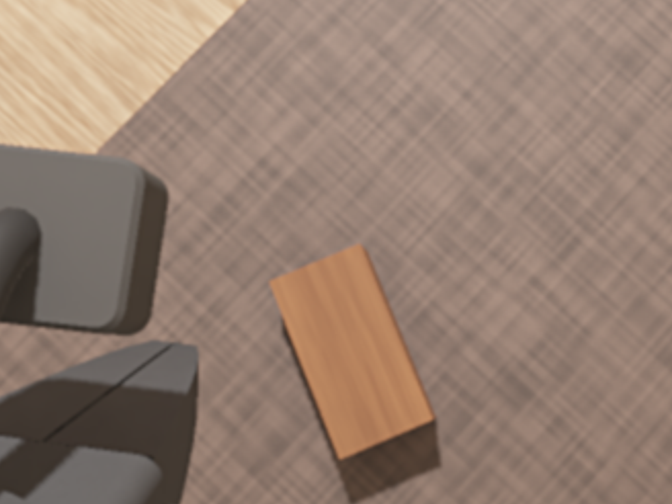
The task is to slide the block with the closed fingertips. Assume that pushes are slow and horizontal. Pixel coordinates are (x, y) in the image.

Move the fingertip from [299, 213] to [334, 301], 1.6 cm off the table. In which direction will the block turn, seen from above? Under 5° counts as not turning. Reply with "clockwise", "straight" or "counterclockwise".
straight
